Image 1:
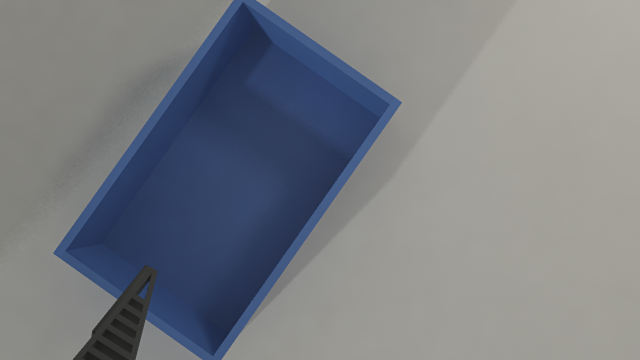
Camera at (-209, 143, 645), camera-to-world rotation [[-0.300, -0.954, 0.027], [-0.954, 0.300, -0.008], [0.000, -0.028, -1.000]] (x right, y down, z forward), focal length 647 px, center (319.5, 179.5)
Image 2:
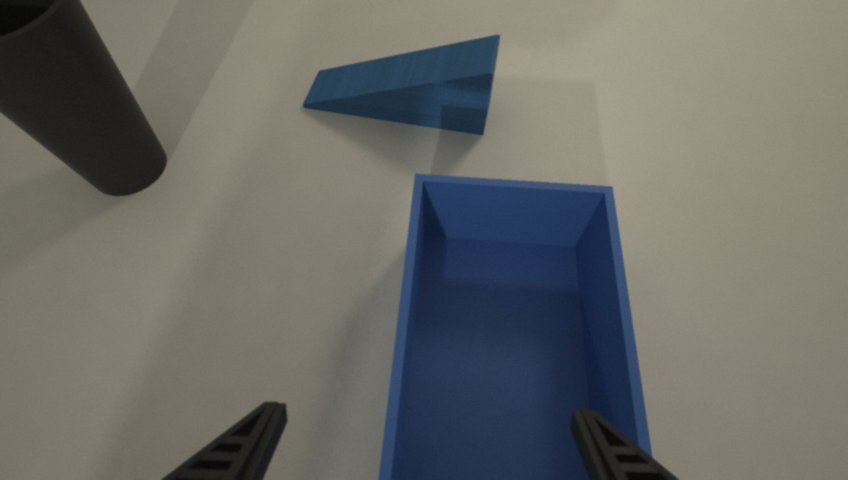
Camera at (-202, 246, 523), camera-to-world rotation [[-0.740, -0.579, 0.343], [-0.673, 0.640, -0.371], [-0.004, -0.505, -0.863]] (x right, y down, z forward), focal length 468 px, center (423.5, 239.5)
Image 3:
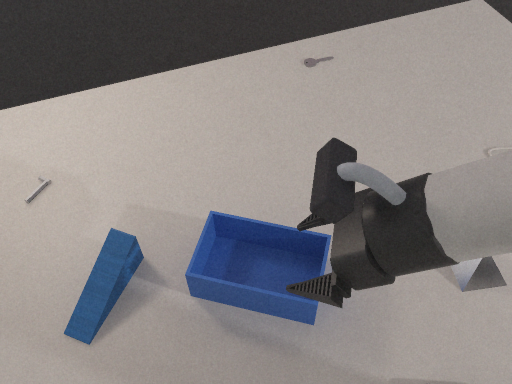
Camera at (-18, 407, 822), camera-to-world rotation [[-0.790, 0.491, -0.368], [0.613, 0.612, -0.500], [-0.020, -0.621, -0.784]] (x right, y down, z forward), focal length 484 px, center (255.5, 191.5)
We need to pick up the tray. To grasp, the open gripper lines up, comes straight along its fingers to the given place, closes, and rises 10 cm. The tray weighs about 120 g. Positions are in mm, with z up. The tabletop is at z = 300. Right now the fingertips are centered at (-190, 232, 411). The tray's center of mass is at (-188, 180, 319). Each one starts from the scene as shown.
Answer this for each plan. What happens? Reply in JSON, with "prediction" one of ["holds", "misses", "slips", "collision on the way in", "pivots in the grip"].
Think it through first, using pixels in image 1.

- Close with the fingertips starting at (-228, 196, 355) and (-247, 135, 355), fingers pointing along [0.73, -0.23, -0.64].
Open fingertips: (219, 273) and (362, 272)
Their height above the table: 55 mm
Way in: clear.
Between the pads: nothing. They close 2 mm to the side of it.
Answer: {"prediction": "misses"}

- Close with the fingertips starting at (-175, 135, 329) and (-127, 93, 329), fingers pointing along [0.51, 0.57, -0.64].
Open fingertips: (315, 126) and (368, 8)
Their height above the table: 29 mm
Way in: a finger hits the tray at (370, 147).
Answer: {"prediction": "collision on the way in"}

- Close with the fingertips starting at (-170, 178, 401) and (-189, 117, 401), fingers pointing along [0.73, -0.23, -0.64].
Open fingertips: (202, 126) and (371, 125)
Their height above the table: 101 mm
Way in: clear.
Between the pads: nothing. They close 63 mm to the side of it.
Answer: {"prediction": "misses"}
